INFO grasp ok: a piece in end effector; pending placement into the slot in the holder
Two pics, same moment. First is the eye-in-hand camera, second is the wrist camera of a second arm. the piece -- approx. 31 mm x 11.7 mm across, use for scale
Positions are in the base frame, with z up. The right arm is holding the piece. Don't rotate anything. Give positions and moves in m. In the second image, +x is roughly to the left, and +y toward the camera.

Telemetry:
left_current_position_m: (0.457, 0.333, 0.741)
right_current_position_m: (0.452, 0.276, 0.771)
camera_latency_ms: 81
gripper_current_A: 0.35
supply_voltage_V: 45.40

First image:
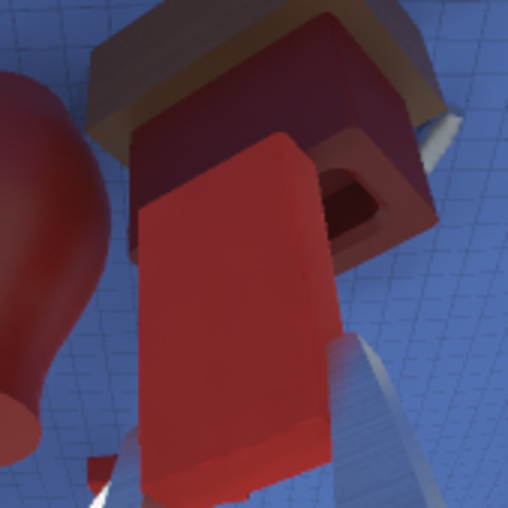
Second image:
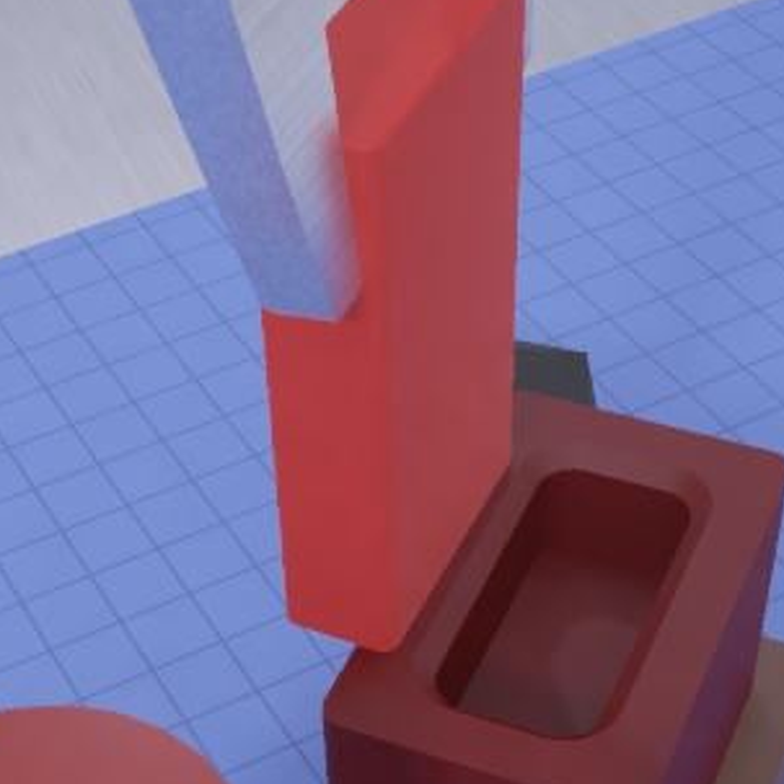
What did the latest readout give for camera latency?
81 ms

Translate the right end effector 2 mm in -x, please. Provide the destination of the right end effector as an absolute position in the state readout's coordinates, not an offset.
(0.450, 0.276, 0.771)
